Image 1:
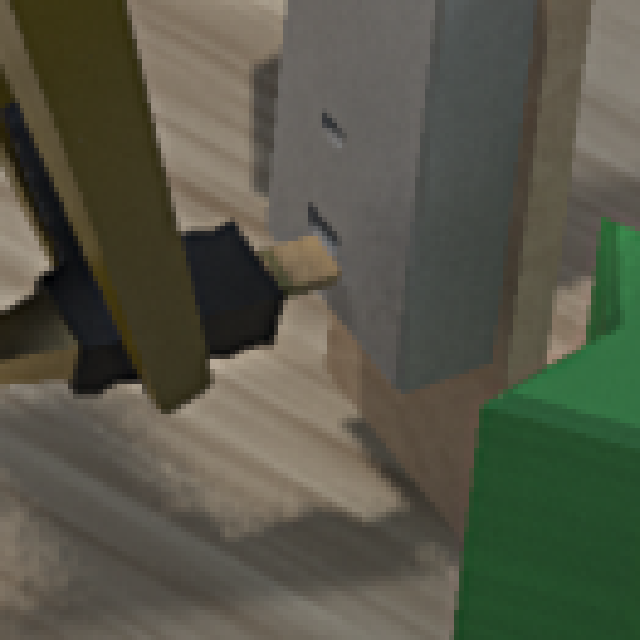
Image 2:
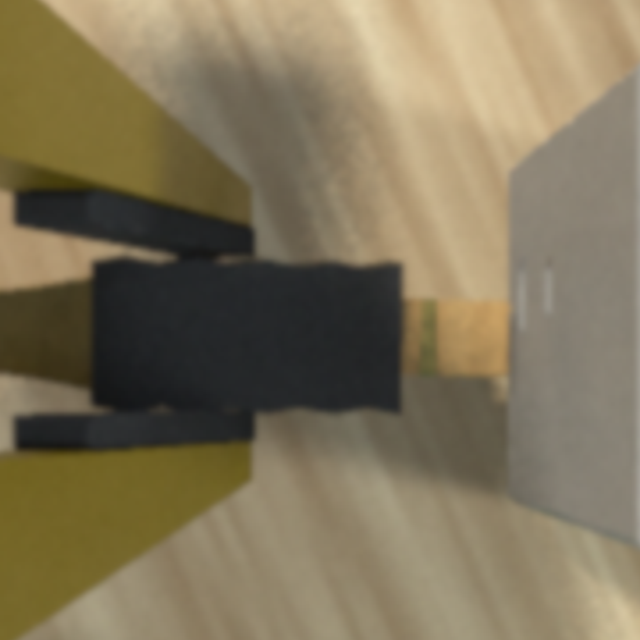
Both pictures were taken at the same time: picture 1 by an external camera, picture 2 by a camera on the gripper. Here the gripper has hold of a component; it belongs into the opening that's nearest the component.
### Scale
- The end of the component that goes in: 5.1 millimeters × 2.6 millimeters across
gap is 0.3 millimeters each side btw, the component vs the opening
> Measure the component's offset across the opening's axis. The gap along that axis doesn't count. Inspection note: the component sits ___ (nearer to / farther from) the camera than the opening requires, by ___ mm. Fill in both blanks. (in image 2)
Farther from, 1 mm
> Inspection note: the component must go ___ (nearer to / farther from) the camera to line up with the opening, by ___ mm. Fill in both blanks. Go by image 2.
Nearer to, 1 mm
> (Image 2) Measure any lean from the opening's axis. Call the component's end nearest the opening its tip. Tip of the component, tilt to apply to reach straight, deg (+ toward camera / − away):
4°
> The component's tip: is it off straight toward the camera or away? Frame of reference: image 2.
Away, by 4°.
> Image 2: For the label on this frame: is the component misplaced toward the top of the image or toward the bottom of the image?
Bottom
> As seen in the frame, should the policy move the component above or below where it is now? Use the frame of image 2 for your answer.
Above
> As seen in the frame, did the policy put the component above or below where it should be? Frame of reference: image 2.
Below
